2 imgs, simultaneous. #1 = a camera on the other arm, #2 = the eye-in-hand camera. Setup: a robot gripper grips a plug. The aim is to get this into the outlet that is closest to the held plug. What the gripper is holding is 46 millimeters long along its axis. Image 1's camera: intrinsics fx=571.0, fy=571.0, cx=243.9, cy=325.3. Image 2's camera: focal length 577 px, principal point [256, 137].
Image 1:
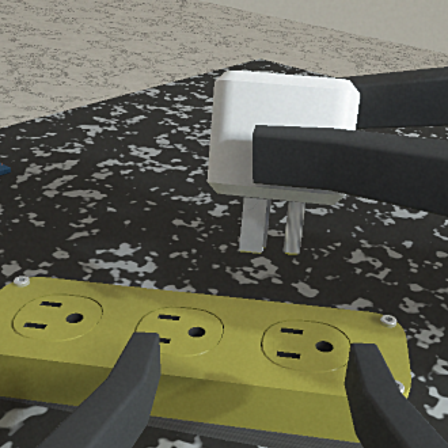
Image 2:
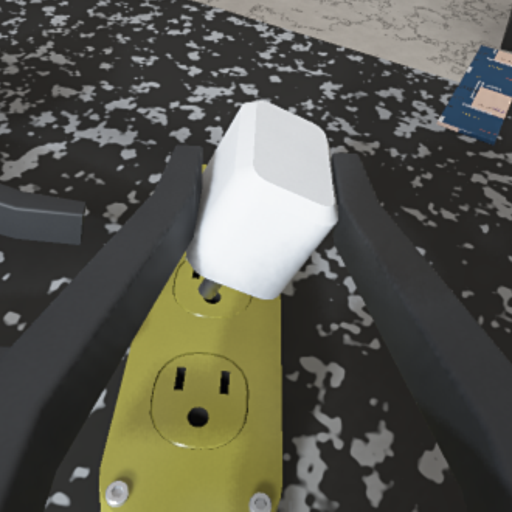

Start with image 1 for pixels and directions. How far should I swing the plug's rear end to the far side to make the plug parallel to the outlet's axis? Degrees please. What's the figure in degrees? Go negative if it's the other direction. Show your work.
If it were straight, the plug would be seen about 61° from end-on
It's seen about 82° from end-on
Its rear end leans 82 - 61 = 21° to the far side, so its tip points to the near side
Answer: -21

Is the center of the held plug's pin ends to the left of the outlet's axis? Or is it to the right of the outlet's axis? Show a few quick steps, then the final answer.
Tip at [270, 251], outlet at [306, 344]
Gap along the axis ≈ 33.2 mm
Pushed straight in, it lands at [264, 342]
Its miss has a component of 41.2 px left
Scale that way ≈ 3.12 px/mm
Offset = 41.2 / 3.12 = 13.2 mm
Answer: left
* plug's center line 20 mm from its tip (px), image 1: [278, 179]
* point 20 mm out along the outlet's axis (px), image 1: [312, 292]
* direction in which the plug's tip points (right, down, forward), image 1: [-0.09, 0.96, 0.27]
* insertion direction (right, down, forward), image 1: [-0.03, 0.80, 0.59]
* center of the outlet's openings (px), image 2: [200, 396]
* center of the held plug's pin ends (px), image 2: [208, 275]
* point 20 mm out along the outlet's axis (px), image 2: [204, 350]
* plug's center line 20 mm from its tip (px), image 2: [241, 225]
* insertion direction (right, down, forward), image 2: [-0.11, 0.84, 0.53]
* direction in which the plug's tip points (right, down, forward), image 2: [-0.46, 0.74, 0.49]
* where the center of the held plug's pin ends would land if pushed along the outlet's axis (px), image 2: [201, 355]

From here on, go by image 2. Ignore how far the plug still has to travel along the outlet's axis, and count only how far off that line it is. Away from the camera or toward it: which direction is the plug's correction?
Toward the camera.

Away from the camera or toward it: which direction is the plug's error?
Away from the camera.

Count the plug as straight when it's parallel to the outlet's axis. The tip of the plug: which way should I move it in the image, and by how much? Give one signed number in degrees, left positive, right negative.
-21°

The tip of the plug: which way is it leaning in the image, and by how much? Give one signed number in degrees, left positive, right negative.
21°
